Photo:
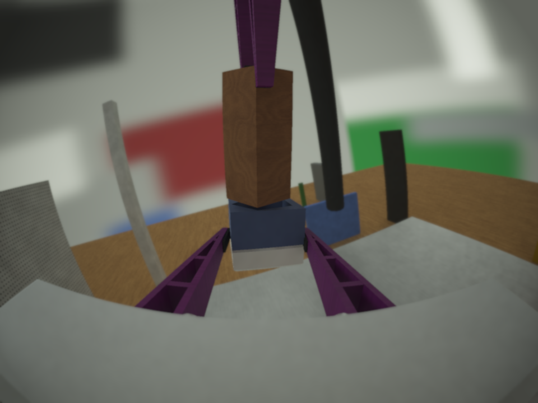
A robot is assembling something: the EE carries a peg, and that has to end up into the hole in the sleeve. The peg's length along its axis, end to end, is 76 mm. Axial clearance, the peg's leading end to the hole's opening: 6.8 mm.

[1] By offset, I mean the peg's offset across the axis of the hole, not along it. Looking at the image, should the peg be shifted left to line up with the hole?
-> No
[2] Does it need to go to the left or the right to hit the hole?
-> right
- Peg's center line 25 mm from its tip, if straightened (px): (258, 155)
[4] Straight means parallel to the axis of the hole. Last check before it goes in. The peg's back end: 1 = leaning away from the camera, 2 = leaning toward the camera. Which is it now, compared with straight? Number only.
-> 2
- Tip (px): (258, 194)
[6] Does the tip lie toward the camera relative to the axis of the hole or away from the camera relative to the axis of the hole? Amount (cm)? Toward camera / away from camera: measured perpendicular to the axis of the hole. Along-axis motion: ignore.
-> Can't tell exactly from this view: probably between 1.70 cm toward and 0.30 cm toward. A closer look or another angle would help.
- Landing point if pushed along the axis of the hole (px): (258, 204)
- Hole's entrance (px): (262, 202)
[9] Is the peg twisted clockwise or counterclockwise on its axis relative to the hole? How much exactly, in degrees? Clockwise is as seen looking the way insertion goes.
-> 7 deg counterclockwise
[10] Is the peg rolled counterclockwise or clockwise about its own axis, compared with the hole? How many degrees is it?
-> 7 deg counterclockwise
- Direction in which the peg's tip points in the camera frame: [0.00, 0.93, 0.38]
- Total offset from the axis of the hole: 0.68 cm
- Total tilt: 11 deg
